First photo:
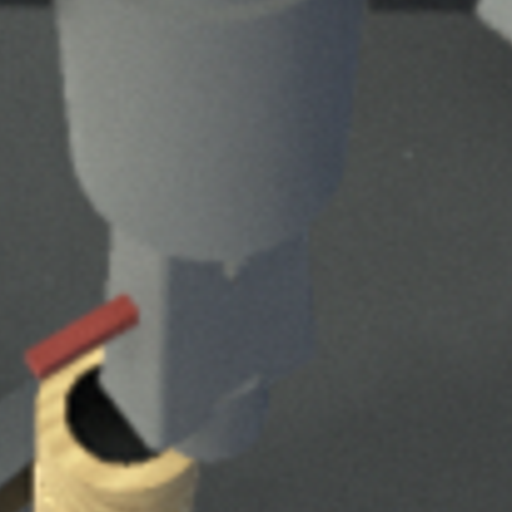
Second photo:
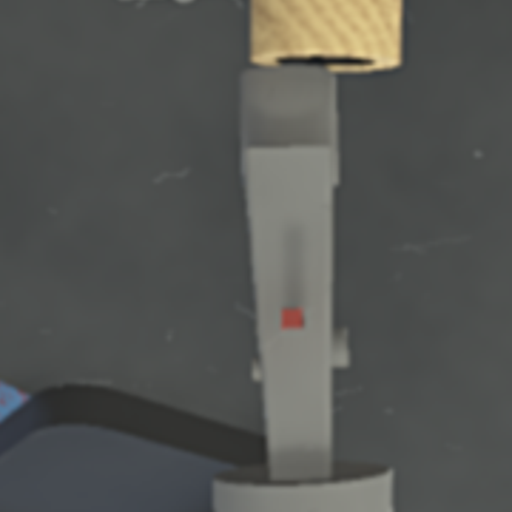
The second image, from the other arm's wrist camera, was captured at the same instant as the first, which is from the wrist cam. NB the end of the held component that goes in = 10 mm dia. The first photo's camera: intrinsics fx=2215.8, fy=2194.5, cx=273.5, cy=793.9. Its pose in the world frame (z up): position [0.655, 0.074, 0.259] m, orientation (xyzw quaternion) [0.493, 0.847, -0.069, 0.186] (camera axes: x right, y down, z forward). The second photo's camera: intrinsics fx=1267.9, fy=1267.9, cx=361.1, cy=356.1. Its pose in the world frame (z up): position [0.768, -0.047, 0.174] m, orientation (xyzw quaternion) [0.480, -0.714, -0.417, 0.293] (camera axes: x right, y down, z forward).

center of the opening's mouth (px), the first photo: x=123, y=411
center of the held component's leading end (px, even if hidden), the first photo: x=208, y=411
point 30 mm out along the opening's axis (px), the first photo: x=143, y=232
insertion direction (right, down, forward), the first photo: [-0.11, 0.27, 0.96]
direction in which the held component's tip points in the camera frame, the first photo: [-0.03, 0.28, 0.96]
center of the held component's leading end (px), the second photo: x=286, y=72
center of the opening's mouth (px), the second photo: x=325, y=61
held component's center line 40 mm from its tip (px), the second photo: x=301, y=455
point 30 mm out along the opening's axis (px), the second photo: x=320, y=361
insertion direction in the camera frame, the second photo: [0.02, -0.99, -0.11]
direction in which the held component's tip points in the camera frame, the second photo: [-0.04, -1.00, -0.04]
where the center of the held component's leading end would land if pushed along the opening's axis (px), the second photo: x=286, y=67
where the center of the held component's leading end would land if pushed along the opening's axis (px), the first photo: x=208, y=413
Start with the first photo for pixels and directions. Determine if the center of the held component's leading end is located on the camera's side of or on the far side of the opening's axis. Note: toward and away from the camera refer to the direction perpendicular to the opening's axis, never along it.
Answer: far side
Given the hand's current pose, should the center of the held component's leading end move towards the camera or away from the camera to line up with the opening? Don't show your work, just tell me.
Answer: towards
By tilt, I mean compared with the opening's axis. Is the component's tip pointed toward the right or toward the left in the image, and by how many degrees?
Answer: Toward the right, 5°
